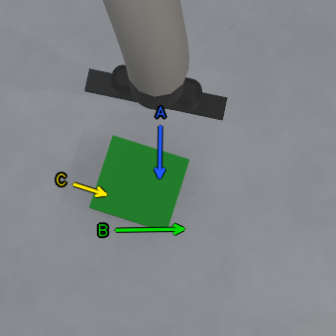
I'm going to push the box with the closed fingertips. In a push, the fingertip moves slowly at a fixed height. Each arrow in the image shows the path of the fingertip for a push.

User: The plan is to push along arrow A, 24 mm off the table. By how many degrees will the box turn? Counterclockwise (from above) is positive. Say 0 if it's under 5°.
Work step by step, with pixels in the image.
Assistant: The push goes from (160, 126) to (159, 176).
In the image, it goes mostly down.
The center of mass is at (139, 184).
The push's line passes right of the center of mass.
Pushing down, right of the center of mass, turns it clockwise.
Answer: -12
